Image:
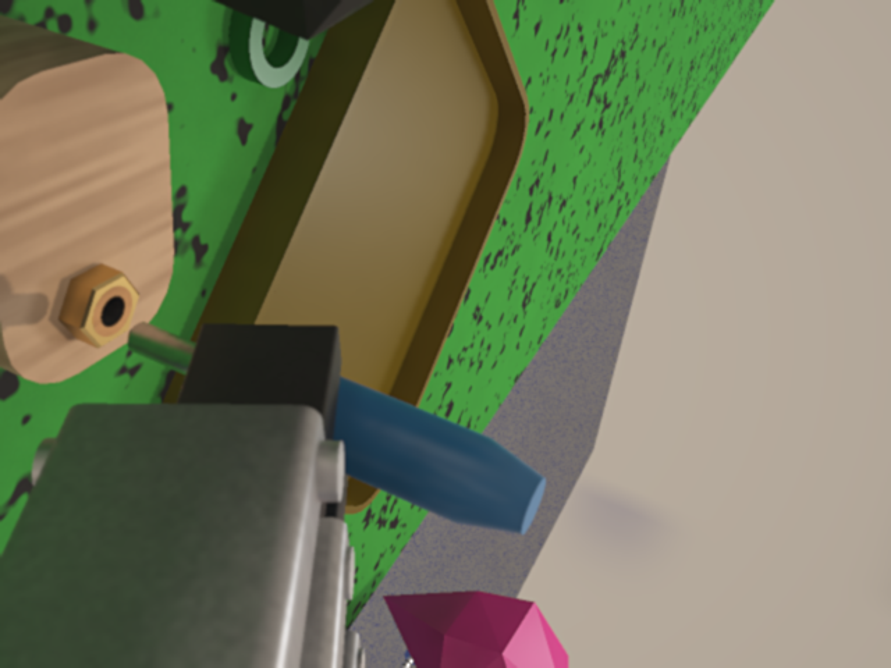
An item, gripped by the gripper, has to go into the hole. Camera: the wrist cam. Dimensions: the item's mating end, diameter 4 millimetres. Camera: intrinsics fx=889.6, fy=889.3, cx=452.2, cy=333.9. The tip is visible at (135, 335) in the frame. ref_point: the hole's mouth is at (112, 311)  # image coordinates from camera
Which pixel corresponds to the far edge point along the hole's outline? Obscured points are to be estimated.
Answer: (122, 315)
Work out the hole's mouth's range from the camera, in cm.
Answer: 12.3 cm
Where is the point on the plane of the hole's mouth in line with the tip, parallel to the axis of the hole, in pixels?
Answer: (92, 317)
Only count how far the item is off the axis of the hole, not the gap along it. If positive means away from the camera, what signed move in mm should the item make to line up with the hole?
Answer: +3.1 mm
